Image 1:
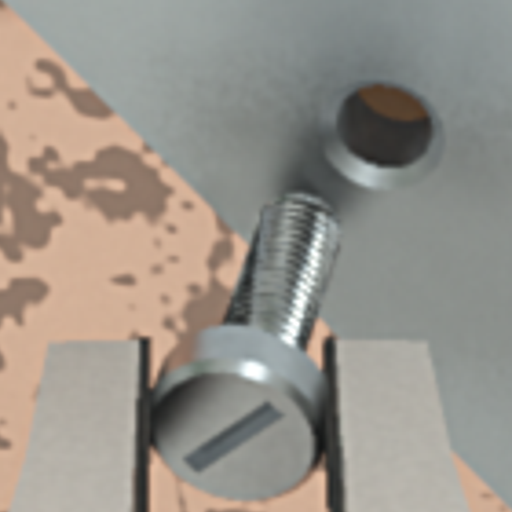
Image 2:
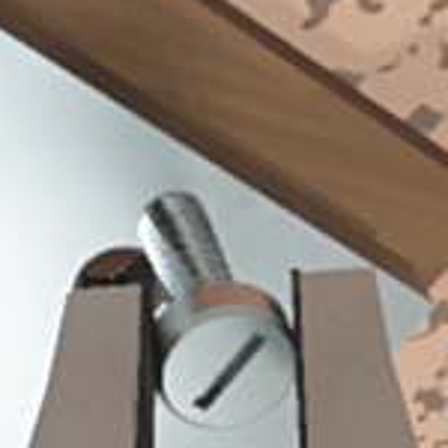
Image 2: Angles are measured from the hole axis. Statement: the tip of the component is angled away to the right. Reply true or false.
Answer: true

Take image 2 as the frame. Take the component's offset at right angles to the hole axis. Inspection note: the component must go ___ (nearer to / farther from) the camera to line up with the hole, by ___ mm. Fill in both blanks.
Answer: Farther from, 6 mm

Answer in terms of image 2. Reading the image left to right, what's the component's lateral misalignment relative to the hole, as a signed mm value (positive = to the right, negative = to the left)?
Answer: +6 mm

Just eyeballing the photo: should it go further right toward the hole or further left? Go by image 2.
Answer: It should go further left.
